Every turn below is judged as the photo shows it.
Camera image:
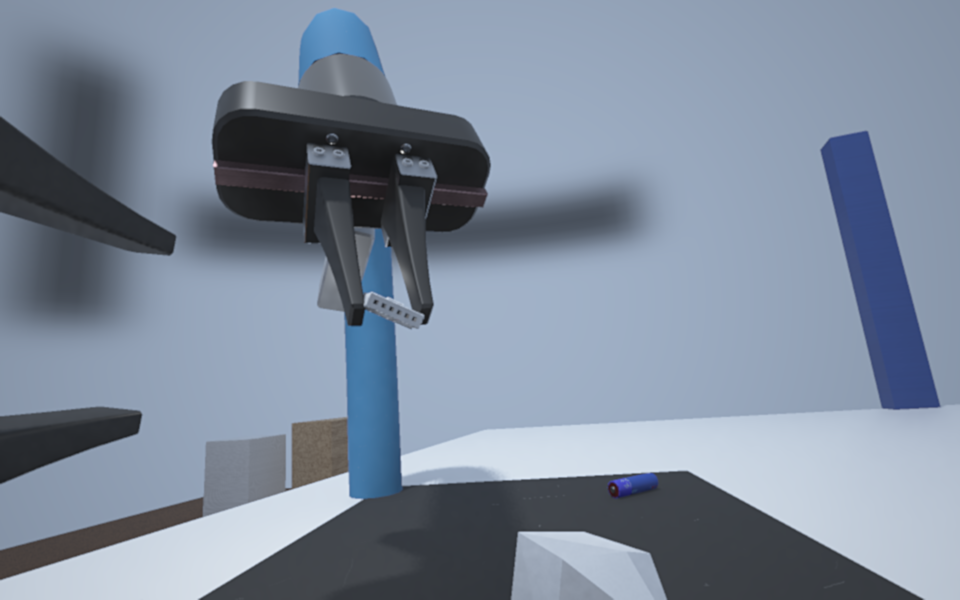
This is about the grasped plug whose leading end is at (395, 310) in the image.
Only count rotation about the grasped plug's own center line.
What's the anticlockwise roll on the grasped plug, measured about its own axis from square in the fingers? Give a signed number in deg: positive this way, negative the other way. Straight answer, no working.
-24.2
